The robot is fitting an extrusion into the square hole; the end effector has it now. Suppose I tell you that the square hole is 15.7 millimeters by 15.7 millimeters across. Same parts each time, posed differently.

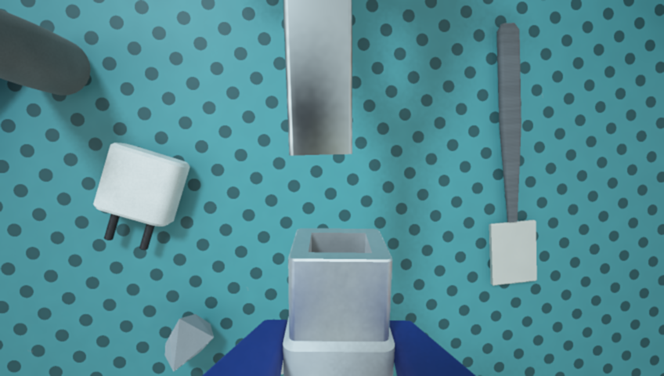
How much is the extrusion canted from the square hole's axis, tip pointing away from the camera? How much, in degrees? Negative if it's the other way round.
1

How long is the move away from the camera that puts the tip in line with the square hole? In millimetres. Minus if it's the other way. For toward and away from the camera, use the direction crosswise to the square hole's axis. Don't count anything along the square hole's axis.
0
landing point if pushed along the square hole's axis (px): [318, 242]
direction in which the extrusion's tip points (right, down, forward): [0.01, 0.98, 0.21]
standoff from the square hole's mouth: 24 mm

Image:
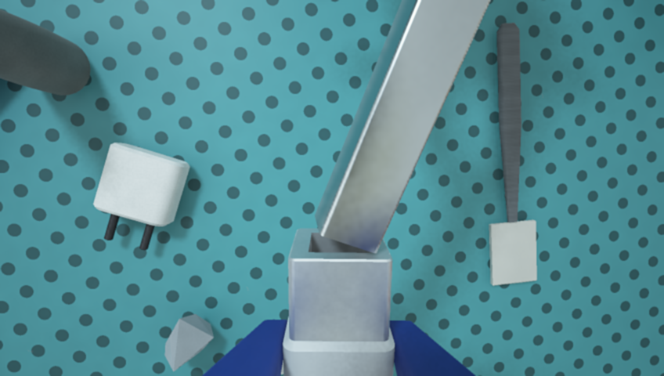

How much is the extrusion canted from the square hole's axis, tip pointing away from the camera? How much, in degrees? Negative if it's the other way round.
0

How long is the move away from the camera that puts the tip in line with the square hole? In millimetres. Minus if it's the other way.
4
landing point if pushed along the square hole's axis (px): [343, 246]
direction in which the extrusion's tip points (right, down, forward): [-0.37, 0.91, 0.18]
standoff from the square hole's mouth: 4 mm

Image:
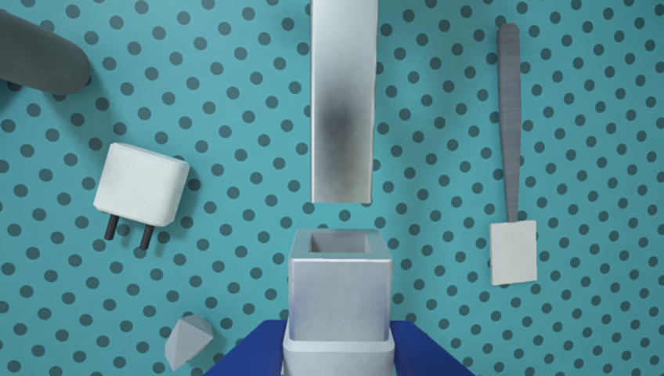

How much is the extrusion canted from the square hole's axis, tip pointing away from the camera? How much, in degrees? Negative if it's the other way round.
0

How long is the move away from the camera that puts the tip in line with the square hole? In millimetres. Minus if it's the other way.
0
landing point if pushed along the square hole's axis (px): [339, 241]
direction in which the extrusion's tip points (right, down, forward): [-0.01, 0.98, 0.18]
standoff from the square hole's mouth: 12 mm

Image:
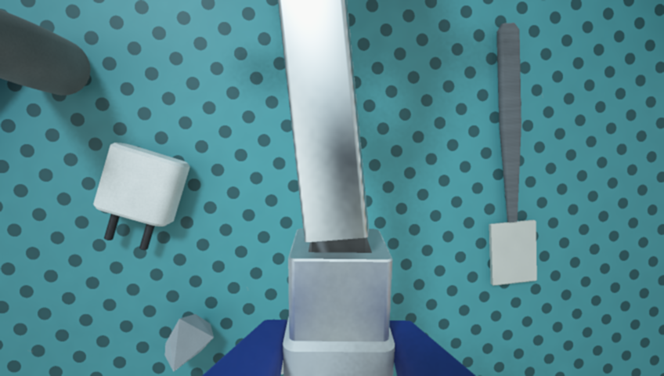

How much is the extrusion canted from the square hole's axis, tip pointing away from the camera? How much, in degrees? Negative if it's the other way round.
-6

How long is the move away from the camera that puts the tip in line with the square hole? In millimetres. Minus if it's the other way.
5
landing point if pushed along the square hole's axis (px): [338, 248]
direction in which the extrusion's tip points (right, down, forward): [0.10, 0.99, 0.08]
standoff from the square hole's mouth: 4 mm

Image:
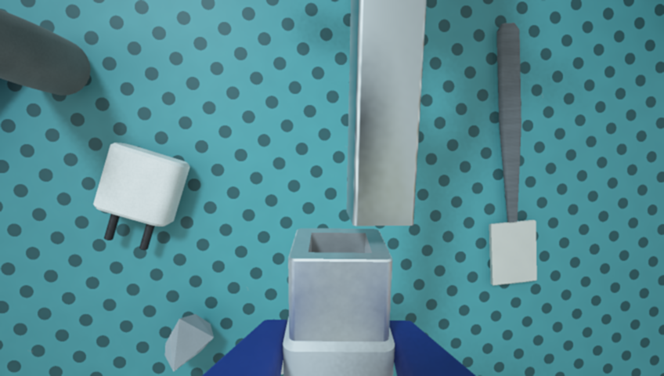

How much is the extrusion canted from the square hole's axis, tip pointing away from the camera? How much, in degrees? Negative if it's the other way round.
0

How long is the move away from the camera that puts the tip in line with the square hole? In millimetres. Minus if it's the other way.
0
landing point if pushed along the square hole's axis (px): [376, 243]
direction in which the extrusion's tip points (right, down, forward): [-0.01, 0.98, 0.18]
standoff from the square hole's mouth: 7 mm
